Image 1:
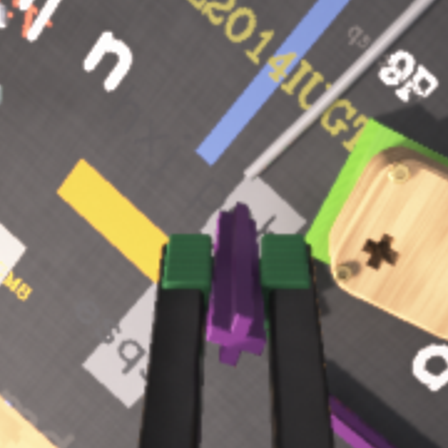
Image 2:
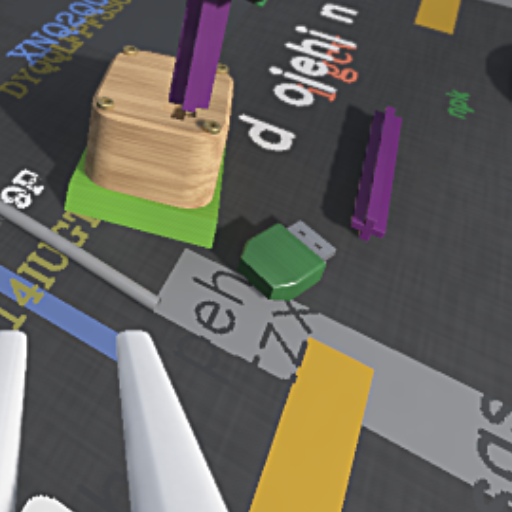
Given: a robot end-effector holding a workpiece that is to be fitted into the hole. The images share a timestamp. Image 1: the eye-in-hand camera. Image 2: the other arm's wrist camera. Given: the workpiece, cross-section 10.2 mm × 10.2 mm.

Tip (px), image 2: (187, 104)

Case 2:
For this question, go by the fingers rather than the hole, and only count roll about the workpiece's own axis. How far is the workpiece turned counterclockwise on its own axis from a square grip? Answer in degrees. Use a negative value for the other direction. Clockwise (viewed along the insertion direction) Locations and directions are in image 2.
-18.3
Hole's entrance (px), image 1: (381, 252)
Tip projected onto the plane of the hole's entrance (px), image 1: (246, 197)
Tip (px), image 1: (236, 219)
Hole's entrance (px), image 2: (178, 110)
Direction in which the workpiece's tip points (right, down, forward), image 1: [0.02, -0.42, 0.91]
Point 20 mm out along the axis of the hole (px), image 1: (387, 273)
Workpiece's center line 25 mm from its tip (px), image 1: (236, 252)

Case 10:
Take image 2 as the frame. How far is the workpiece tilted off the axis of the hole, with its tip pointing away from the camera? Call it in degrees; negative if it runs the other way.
-7.0
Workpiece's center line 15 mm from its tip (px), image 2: (198, 49)

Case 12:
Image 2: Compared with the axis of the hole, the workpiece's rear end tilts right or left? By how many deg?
0.3 degrees right

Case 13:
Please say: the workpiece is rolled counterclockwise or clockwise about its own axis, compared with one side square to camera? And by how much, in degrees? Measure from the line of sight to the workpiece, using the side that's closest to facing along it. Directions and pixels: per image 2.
6.0 degrees counterclockwise
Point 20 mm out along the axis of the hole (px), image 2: (189, 57)
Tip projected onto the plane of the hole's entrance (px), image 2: (171, 191)

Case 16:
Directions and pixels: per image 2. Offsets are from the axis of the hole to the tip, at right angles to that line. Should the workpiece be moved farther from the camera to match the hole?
Yes

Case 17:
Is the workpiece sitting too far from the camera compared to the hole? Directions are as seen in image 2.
No
